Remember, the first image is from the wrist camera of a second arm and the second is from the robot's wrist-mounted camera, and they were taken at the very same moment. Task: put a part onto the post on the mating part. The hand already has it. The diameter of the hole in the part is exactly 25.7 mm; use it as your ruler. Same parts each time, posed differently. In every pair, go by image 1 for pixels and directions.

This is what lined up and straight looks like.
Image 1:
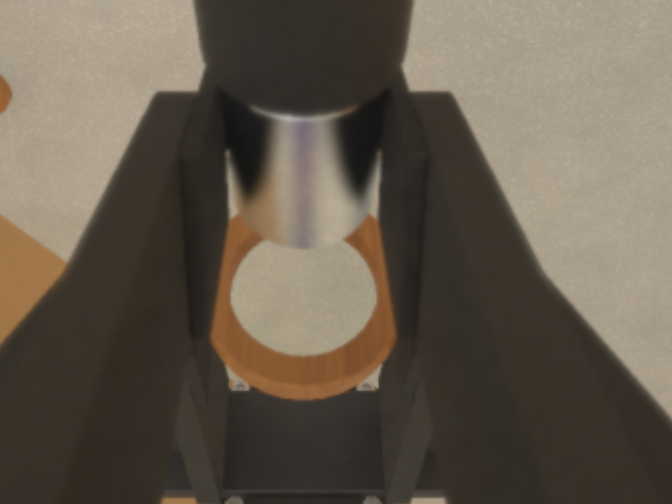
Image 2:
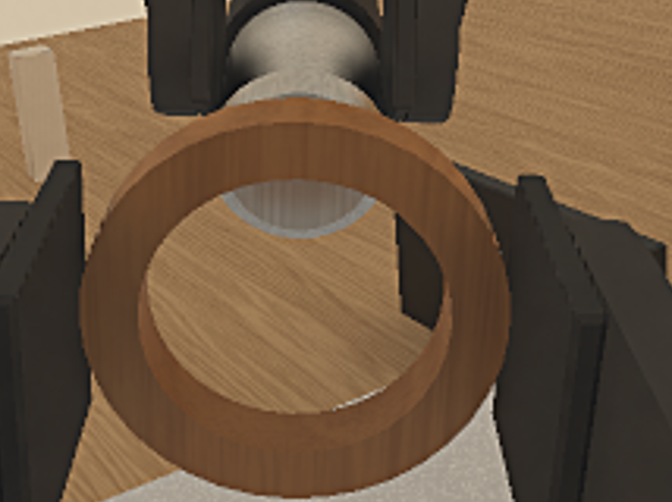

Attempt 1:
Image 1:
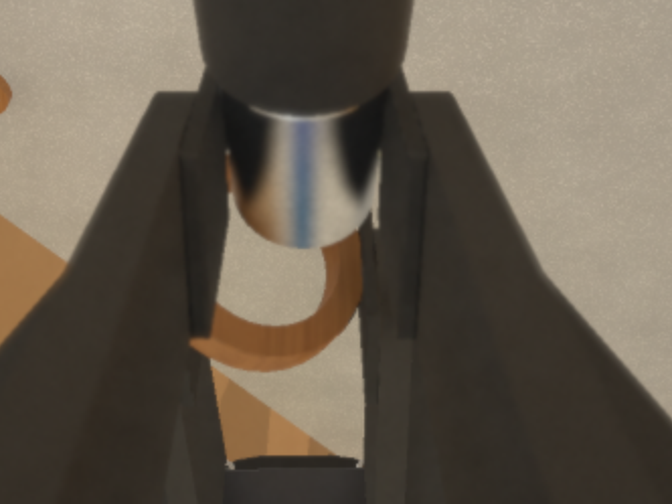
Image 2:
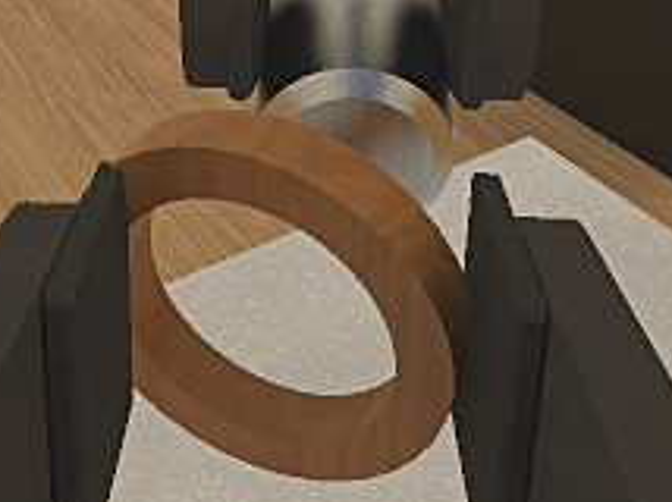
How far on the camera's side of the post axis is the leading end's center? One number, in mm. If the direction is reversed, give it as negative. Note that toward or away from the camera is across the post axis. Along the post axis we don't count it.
-0.6

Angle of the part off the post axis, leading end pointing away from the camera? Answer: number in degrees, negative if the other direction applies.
-1

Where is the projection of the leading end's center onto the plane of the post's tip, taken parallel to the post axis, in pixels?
(262, 189)

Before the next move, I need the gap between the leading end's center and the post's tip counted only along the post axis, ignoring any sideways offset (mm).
16.7 mm

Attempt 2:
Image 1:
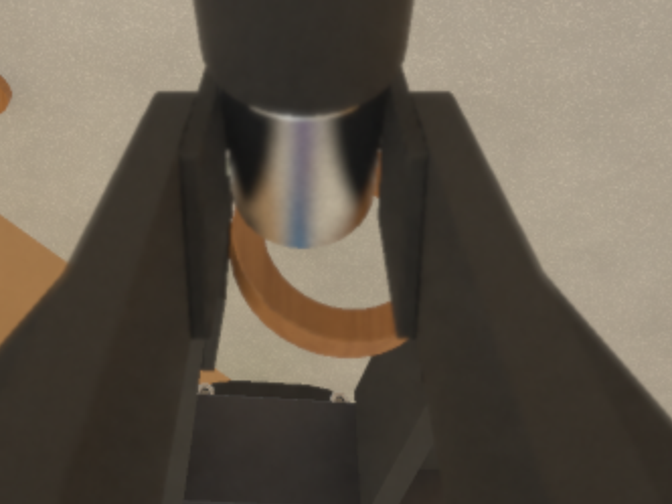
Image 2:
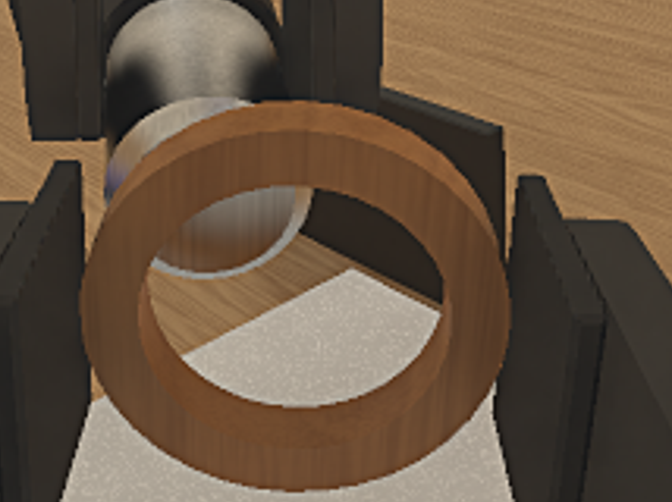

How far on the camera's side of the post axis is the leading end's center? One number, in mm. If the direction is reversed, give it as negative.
-1.5

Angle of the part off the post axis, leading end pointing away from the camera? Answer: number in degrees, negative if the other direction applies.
2

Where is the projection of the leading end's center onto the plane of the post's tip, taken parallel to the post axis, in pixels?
(347, 184)

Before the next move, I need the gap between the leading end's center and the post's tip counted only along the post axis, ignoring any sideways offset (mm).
13.4 mm

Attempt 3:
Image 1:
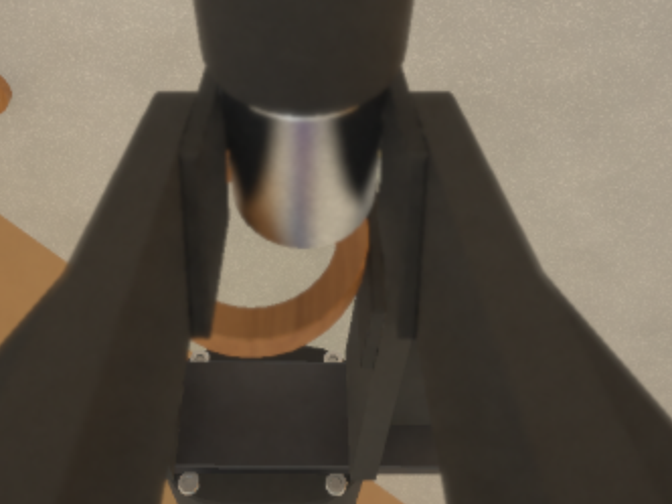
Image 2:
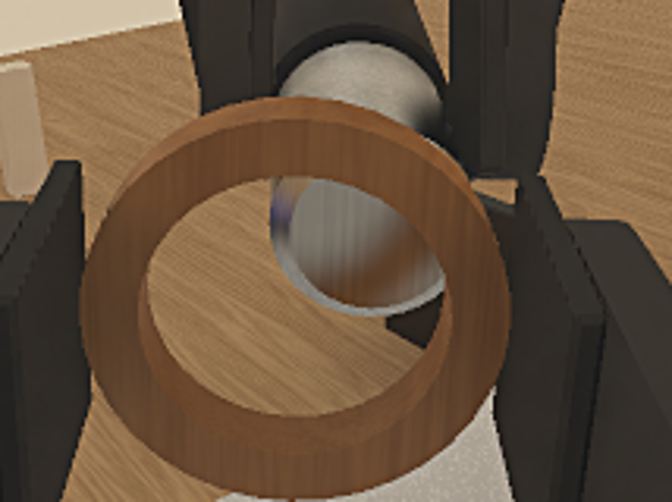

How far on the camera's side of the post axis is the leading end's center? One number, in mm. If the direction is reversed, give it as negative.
-0.8

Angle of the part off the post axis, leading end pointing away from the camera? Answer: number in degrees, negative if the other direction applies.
1

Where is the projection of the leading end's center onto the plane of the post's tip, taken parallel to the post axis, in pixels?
(251, 189)

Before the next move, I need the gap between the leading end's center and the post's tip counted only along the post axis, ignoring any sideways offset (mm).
10.9 mm
